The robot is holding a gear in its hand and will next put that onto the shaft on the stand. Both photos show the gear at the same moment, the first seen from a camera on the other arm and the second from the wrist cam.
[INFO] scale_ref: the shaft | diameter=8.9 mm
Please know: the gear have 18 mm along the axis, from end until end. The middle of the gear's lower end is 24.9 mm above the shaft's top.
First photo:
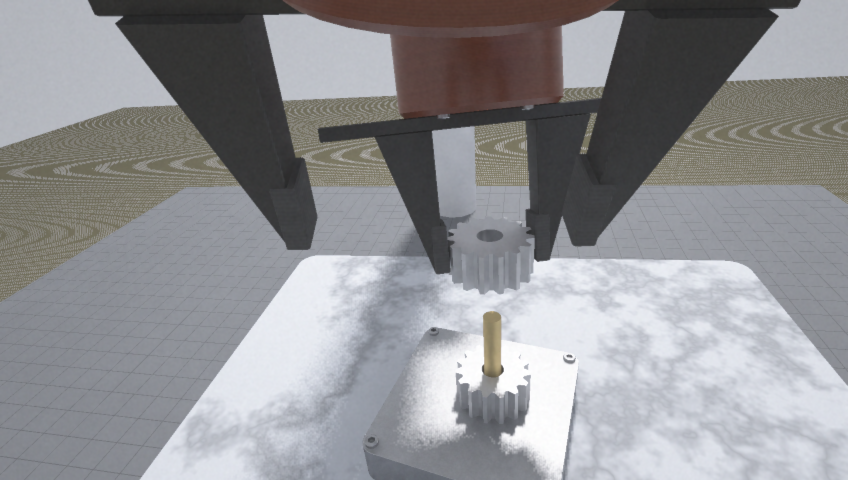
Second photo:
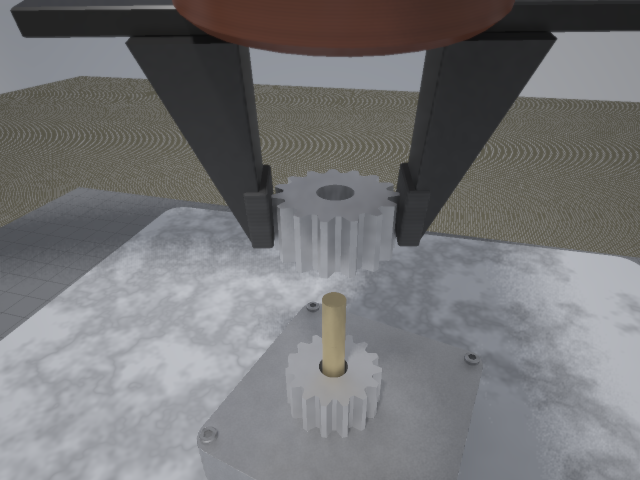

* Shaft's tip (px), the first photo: x=491, y=316
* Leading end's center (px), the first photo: x=490, y=270
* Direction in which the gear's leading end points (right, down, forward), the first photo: [0.08, 0.88, 0.48]
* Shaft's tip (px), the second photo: x=334, y=299
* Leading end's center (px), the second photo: x=334, y=243
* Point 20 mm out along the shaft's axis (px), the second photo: x=334, y=252
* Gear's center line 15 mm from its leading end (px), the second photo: x=335, y=202
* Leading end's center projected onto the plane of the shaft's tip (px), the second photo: x=334, y=303
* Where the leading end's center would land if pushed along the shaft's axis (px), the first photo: x=490, y=313
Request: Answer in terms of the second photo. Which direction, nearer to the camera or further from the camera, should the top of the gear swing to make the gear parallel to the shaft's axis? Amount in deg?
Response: 0°
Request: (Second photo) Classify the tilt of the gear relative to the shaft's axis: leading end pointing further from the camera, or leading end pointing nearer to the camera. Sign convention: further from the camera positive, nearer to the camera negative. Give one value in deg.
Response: 0
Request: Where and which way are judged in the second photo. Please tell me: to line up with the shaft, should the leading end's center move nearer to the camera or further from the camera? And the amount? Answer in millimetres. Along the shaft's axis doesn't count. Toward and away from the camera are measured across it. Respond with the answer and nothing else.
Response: Further, 2.4 mm
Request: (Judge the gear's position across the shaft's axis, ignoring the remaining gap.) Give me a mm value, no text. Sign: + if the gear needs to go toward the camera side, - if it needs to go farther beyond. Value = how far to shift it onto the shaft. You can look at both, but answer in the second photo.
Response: -2.4
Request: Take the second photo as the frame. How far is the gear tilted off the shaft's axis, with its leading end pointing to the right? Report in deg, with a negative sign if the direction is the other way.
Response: 0
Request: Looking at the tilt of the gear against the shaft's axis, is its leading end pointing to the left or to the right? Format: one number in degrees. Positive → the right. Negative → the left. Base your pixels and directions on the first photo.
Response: 0
